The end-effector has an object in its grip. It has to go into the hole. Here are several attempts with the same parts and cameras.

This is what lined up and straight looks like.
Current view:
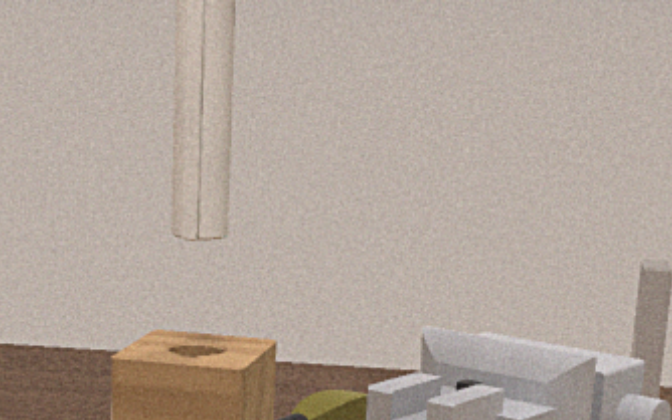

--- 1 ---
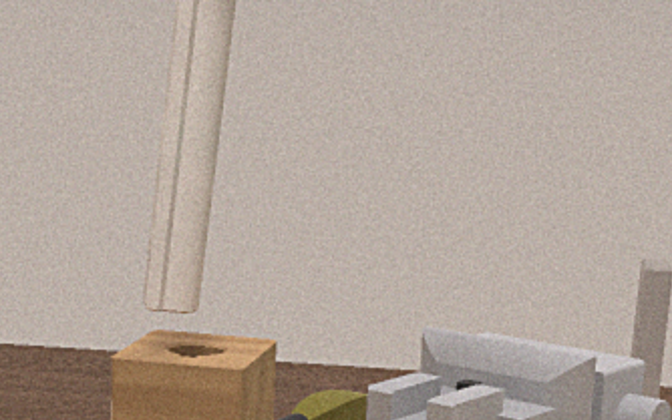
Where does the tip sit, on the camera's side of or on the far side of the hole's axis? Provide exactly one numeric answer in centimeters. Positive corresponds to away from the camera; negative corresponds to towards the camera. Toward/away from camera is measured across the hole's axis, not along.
-0.07
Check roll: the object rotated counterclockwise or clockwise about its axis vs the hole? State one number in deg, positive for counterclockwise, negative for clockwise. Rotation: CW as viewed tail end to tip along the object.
-14
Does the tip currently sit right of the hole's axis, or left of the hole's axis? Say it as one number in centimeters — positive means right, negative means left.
-0.41
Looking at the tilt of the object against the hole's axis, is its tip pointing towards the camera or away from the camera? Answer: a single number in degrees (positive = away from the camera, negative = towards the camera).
-1
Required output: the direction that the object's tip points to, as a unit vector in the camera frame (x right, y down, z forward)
[-0.12, 0.94, 0.33]
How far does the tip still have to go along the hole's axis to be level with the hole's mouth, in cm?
0.64 cm

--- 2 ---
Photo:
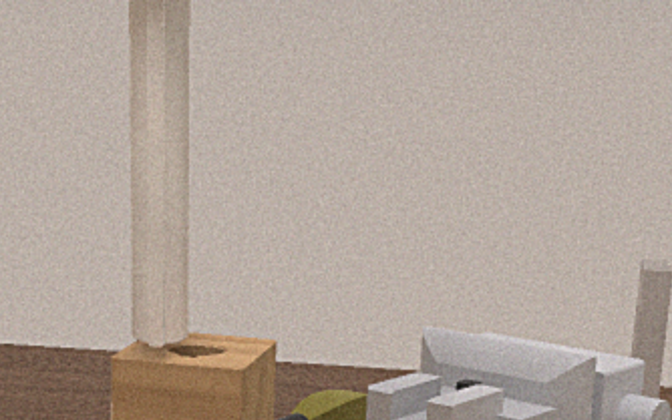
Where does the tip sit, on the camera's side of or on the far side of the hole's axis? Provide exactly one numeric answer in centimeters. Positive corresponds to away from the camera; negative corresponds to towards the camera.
-0.12
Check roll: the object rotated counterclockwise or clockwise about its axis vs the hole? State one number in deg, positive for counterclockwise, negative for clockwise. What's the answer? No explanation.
10
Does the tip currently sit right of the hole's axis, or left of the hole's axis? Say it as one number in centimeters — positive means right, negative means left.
-0.55
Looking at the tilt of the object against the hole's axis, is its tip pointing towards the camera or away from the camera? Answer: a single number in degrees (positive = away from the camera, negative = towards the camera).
5
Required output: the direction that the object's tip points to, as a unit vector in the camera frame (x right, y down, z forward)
[-0.01, 0.91, 0.42]
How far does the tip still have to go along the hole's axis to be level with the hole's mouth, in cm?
0.19 cm

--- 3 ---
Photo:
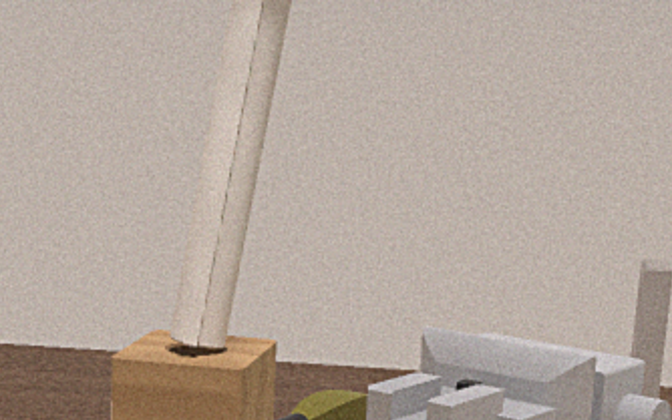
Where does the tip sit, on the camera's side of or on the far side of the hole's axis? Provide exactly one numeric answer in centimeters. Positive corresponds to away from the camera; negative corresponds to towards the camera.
0.00
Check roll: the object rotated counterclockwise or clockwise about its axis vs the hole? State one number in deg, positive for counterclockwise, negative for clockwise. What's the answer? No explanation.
4
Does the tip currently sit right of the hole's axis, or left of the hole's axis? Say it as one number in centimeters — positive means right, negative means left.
0.00
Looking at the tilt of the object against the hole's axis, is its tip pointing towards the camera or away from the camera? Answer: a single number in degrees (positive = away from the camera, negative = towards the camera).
-5
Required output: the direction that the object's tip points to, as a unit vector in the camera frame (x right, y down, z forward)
[-0.19, 0.95, 0.26]
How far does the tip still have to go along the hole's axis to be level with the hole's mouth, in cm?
0.09 cm

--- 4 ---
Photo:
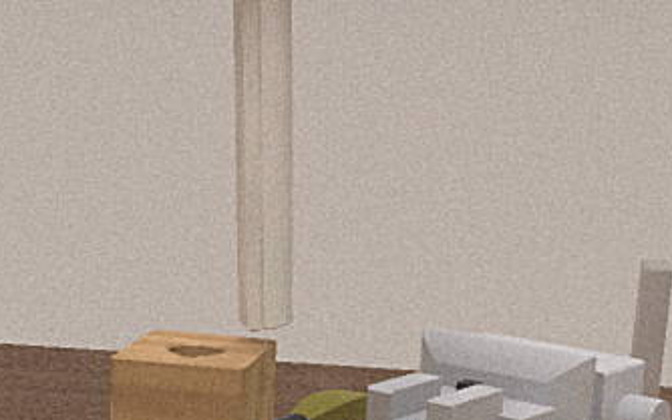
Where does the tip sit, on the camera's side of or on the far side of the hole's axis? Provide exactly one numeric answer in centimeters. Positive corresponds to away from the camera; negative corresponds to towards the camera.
0.76
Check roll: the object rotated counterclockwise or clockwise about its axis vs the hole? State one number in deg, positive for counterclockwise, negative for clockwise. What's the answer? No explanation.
-5
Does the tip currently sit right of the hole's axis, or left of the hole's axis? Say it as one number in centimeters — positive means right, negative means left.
1.06
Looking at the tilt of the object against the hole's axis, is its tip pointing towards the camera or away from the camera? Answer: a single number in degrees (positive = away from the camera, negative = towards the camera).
6
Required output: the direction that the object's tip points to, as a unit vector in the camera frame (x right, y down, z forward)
[0.02, 0.90, 0.44]
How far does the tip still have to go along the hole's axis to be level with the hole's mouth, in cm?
0.31 cm

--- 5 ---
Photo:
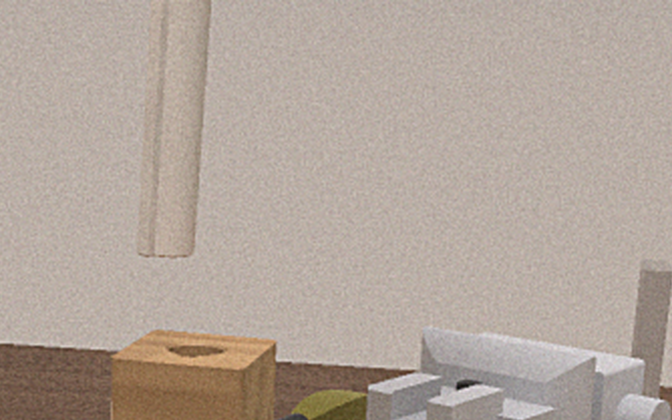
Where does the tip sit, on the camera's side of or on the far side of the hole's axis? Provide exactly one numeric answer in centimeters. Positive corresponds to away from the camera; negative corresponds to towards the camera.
0.70
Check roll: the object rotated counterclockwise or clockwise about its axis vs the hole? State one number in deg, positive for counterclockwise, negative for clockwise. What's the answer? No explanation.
-25
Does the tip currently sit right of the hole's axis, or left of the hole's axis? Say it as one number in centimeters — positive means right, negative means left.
-0.49
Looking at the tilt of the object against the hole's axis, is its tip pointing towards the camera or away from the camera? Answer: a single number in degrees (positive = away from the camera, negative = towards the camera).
3
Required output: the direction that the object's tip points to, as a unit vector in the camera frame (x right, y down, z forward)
[-0.07, 0.91, 0.40]
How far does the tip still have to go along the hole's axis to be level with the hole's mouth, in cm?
1.35 cm

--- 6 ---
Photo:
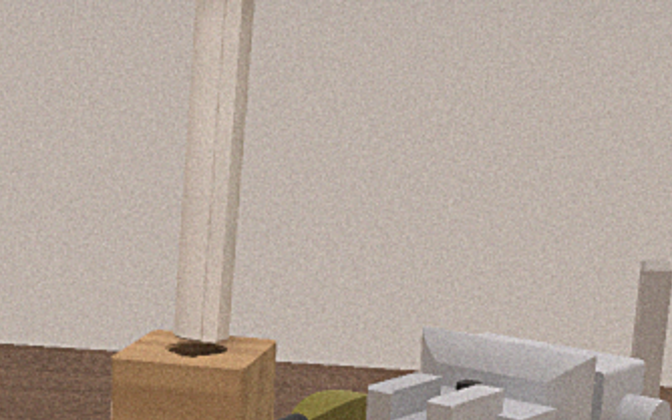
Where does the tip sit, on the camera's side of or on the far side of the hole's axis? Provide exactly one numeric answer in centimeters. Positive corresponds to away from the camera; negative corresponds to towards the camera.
0.15
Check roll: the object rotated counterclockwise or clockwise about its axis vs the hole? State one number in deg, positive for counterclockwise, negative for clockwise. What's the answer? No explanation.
28
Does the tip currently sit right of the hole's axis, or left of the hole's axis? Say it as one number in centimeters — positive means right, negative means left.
0.07
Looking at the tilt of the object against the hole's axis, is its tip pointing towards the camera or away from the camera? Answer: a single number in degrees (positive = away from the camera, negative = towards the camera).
-2
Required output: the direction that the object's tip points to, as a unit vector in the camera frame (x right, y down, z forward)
[-0.07, 0.95, 0.31]
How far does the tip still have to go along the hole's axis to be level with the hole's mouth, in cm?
0.15 cm

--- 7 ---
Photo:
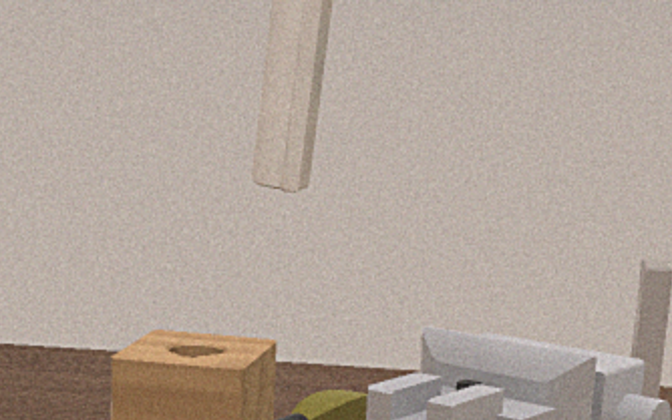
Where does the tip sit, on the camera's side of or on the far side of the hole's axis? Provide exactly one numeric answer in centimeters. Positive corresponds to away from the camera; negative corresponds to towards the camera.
-0.18
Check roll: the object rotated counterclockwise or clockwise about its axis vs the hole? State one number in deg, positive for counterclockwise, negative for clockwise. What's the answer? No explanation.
29
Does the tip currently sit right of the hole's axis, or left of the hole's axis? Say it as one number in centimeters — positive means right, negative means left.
1.17
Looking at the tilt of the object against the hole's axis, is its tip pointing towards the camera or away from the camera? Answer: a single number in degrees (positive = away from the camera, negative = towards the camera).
5
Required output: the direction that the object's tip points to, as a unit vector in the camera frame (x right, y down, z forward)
[-0.11, 0.90, 0.42]
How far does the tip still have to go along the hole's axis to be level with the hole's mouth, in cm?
2.54 cm
